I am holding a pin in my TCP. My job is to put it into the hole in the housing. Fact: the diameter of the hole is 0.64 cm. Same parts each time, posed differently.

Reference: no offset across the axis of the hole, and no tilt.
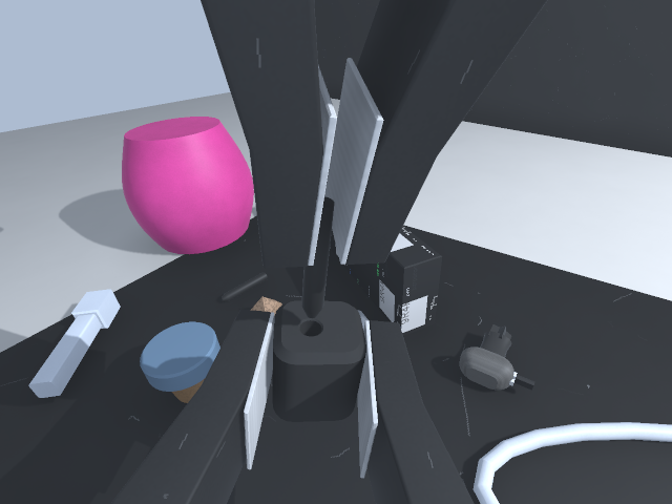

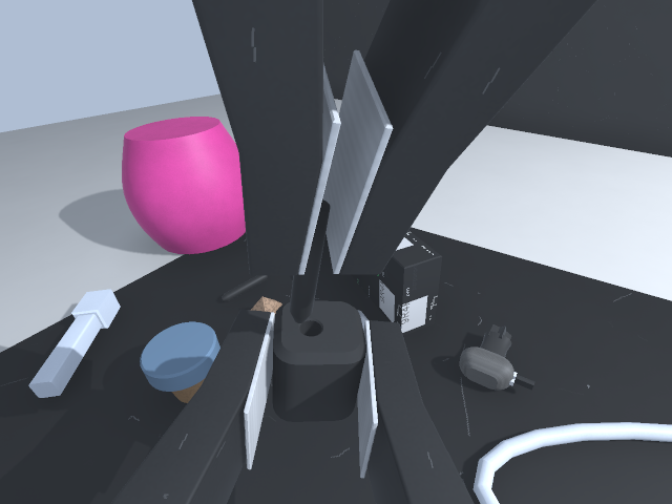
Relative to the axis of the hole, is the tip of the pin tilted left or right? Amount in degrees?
3 degrees left

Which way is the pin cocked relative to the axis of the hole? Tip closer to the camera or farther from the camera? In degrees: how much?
3 degrees farther

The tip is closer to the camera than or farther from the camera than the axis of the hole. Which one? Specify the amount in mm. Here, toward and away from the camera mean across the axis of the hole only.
4.3 mm closer

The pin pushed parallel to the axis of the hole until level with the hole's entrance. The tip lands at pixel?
[298, 337]

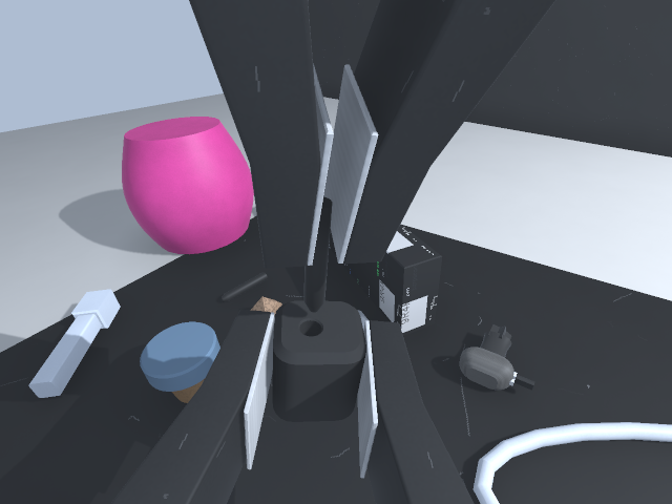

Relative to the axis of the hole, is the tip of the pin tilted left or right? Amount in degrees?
1 degree right

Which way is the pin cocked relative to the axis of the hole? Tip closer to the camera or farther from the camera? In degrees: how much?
2 degrees farther

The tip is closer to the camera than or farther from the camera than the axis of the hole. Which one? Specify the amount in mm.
3.9 mm farther

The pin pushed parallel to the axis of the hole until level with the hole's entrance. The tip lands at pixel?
[313, 317]

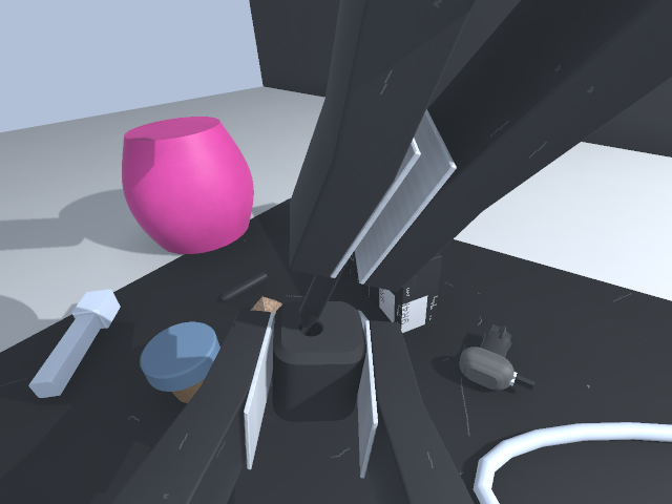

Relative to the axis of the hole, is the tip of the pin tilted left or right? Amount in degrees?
16 degrees left

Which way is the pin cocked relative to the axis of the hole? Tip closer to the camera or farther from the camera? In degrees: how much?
3 degrees closer

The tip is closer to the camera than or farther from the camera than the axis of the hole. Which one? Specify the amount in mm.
0.5 mm closer

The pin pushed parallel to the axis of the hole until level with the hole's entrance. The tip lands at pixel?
[304, 327]

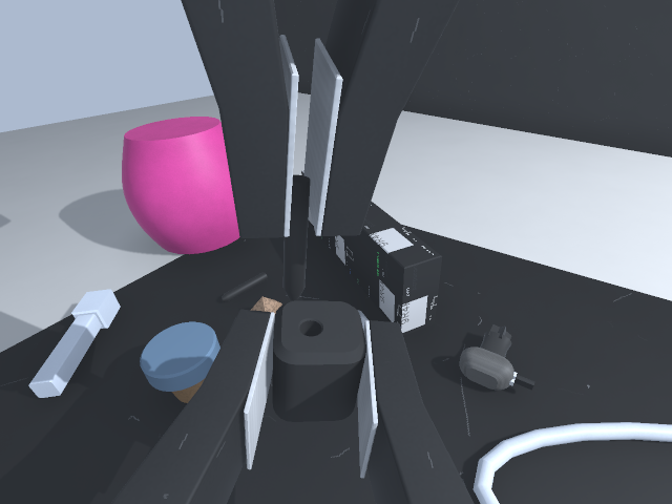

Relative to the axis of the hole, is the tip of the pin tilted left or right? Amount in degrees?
1 degree right

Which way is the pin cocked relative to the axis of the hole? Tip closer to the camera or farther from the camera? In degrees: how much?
4 degrees closer

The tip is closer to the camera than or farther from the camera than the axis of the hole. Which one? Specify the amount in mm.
4.1 mm farther

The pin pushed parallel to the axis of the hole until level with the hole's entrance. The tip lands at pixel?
[292, 316]
